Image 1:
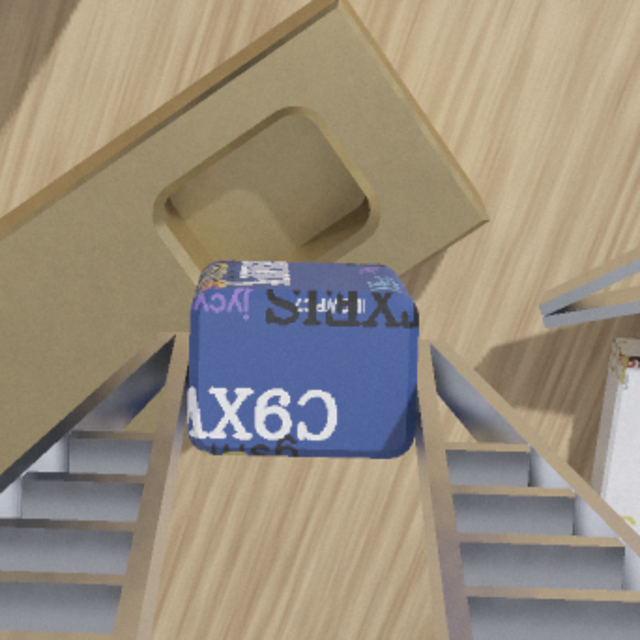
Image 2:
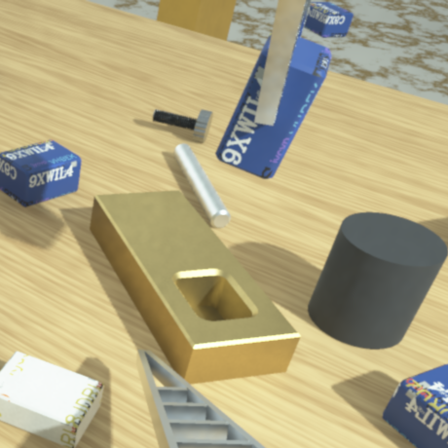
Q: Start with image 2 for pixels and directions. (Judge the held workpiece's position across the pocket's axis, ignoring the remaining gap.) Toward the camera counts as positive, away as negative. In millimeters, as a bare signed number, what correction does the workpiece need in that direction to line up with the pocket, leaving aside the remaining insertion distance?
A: -3.7

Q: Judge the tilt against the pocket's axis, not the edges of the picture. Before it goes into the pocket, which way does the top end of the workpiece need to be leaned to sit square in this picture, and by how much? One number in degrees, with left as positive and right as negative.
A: 9°

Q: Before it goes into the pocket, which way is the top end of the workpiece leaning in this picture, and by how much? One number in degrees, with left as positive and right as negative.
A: -9°

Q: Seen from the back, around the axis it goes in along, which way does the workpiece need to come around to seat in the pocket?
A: Counterclockwise

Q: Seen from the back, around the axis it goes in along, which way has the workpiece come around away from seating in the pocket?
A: Clockwise

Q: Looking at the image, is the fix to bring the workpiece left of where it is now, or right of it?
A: The fix is to bring it right.

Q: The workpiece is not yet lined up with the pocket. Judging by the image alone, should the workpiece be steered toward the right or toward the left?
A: Toward the right
